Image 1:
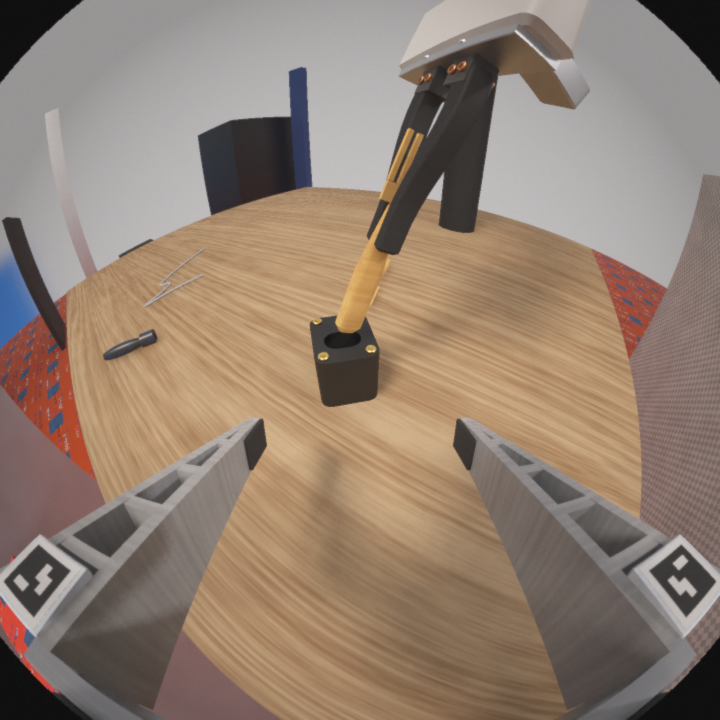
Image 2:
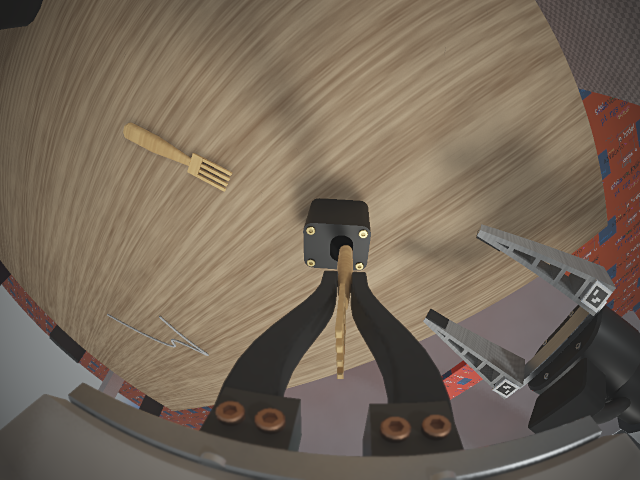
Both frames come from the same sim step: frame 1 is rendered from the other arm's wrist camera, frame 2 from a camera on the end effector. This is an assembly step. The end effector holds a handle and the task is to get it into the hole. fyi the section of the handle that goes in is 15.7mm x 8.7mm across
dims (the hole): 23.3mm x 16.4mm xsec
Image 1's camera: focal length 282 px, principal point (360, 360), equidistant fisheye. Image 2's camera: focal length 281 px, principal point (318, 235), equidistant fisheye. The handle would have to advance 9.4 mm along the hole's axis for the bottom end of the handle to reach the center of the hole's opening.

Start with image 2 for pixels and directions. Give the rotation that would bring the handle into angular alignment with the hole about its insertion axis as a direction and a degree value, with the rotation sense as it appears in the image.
clockwise 6.6 deg
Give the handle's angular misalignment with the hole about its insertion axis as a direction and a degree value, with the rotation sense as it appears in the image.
anticlockwise 6.6 deg
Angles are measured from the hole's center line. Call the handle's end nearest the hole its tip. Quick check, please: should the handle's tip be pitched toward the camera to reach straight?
Yes
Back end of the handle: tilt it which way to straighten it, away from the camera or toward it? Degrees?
Away from the camera, 20.9°
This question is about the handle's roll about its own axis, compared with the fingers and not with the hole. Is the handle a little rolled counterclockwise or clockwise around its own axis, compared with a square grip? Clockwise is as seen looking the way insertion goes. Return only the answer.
counterclockwise
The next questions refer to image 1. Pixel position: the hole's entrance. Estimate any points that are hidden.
(342, 339)
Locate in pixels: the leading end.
(345, 330)
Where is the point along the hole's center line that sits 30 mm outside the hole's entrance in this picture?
(339, 297)
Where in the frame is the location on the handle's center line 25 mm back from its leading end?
(360, 293)
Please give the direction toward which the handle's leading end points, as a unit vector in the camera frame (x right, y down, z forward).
[-0.33, 0.75, 0.57]
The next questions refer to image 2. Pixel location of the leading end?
(346, 255)
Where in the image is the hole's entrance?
(341, 249)
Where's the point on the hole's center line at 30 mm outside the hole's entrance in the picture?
(339, 276)
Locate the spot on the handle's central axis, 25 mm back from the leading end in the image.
(345, 266)
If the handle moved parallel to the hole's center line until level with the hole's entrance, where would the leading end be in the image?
(346, 247)
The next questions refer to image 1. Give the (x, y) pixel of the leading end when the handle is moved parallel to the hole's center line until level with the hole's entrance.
(346, 342)
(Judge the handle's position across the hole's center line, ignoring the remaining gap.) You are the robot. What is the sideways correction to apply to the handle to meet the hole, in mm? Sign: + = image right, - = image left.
-2 mm
